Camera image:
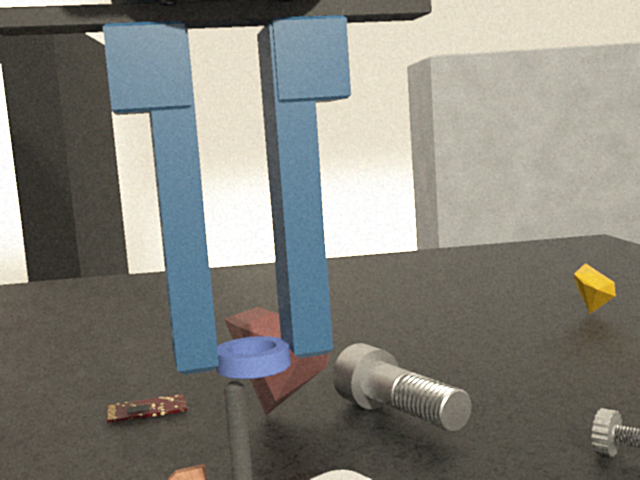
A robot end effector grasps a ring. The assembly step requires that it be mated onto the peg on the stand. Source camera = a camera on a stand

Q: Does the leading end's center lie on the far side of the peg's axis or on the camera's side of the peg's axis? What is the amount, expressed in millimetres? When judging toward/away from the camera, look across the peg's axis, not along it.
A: 3 mm to the far side
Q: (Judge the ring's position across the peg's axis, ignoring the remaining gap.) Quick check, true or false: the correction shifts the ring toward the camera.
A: True
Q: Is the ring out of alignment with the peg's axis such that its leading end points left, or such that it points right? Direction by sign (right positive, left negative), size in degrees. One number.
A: 0.0
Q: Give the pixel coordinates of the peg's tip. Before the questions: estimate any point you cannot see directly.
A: (233, 382)
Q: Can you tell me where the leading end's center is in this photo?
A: (253, 366)
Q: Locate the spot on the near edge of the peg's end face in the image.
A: (233, 384)
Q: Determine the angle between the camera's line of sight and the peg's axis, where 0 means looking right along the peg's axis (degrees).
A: 71.7
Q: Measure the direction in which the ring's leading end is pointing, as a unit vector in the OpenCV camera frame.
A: [0.07, 0.99, 0.15]
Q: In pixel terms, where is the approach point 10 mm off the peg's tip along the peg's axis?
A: (231, 352)
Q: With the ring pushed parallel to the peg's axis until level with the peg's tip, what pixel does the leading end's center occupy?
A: (254, 377)
